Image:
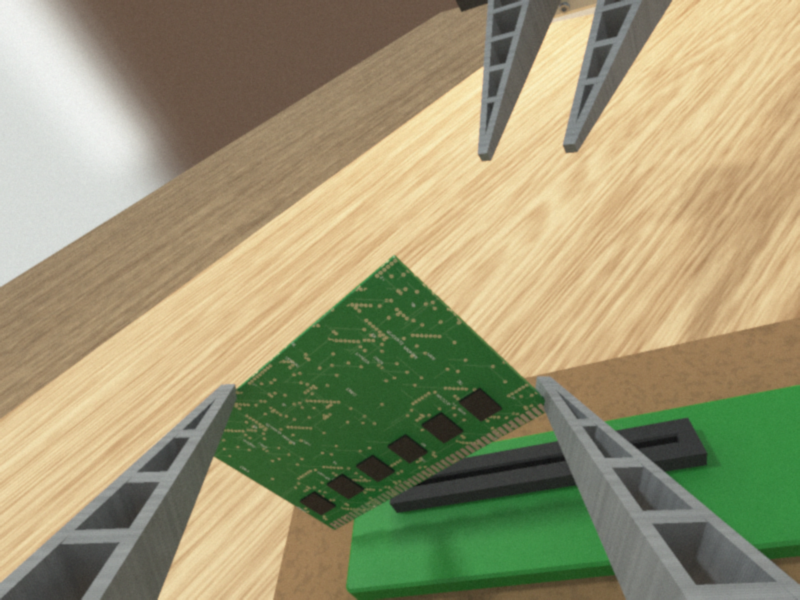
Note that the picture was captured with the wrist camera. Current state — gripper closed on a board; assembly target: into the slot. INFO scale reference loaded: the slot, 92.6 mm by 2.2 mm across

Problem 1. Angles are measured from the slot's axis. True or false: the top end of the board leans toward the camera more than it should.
False

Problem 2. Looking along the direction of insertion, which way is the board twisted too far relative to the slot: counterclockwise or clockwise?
counterclockwise

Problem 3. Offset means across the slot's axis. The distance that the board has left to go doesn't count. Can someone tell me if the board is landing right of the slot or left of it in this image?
It's landing left of it.

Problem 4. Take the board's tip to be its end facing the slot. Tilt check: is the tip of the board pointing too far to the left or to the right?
right

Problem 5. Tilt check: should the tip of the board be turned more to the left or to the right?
left
